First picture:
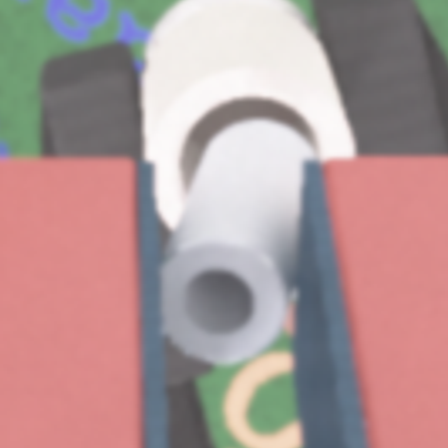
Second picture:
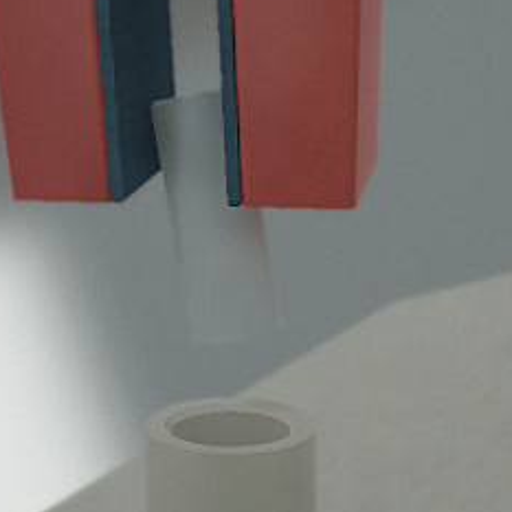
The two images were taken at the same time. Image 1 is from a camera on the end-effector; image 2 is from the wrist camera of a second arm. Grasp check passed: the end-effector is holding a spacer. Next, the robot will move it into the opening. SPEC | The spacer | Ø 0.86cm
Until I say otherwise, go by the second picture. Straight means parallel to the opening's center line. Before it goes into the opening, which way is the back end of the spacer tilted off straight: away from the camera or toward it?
The back end is tilted 3° away from the camera.

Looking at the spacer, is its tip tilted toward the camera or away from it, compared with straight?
toward

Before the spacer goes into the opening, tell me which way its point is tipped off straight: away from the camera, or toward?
Toward

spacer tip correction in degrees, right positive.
-10

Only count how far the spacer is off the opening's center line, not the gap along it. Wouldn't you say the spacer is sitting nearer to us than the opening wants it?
No

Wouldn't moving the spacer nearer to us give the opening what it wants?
Yes
